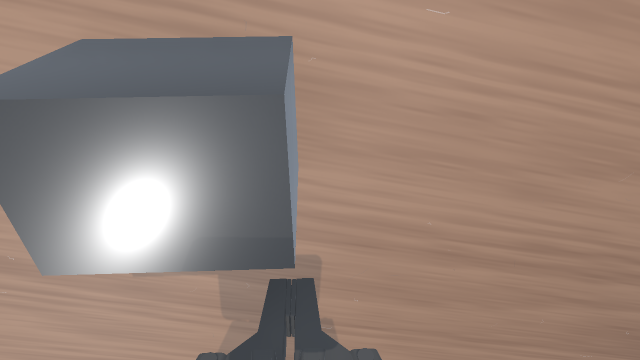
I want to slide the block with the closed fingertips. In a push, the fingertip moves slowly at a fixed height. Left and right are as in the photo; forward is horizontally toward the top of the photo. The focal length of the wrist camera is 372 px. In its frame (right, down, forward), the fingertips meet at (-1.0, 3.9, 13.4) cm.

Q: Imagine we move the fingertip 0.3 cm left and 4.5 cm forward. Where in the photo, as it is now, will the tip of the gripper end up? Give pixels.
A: (276, 185)

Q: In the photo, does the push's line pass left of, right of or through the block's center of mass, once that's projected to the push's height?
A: Right of it

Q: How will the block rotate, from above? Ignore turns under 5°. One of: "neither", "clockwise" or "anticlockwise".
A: anticlockwise
